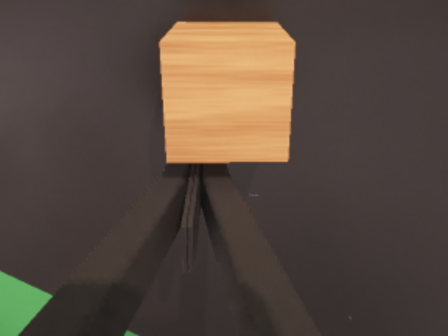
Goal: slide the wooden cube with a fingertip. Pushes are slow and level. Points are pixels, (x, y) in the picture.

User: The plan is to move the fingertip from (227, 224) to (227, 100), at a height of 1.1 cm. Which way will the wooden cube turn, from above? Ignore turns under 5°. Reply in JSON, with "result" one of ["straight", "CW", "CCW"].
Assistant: {"result": "straight"}
